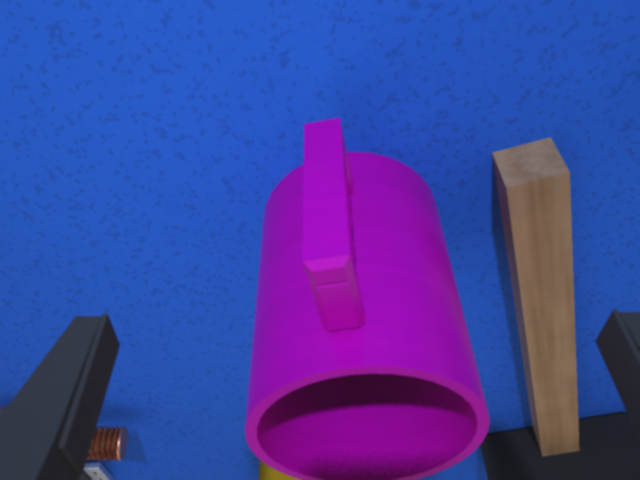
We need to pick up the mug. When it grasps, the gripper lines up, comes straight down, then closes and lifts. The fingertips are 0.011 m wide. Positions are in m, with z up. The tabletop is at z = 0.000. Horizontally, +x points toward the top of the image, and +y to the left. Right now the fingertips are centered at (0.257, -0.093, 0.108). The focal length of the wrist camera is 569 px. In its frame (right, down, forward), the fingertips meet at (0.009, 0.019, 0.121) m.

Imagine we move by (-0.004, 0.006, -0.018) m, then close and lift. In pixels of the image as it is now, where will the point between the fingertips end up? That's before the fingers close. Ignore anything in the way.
(331, 276)

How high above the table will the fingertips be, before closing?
0.090 m

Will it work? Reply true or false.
false

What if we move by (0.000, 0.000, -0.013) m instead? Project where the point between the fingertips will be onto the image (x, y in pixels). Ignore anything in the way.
(356, 281)

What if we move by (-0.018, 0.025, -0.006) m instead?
(251, 353)

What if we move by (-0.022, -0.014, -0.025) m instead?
(400, 302)
